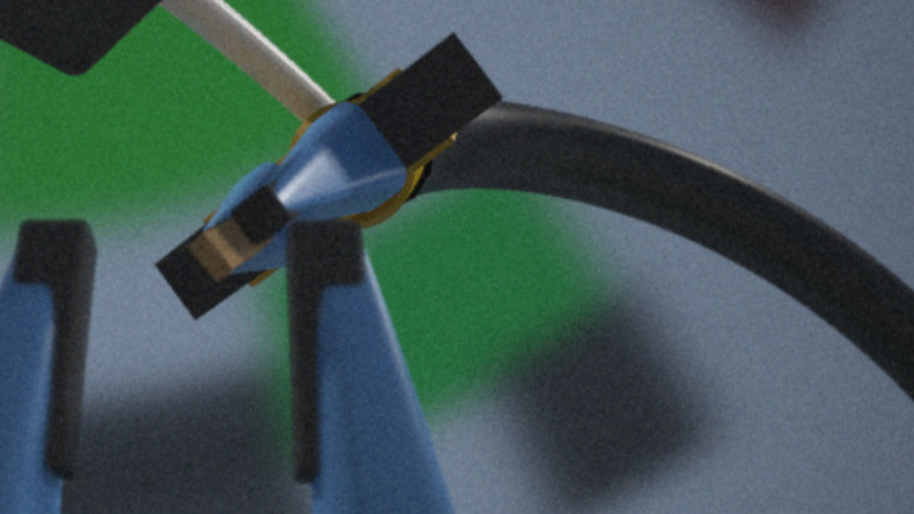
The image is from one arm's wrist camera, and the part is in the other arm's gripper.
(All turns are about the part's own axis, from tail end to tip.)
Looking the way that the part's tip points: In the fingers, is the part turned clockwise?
Yes
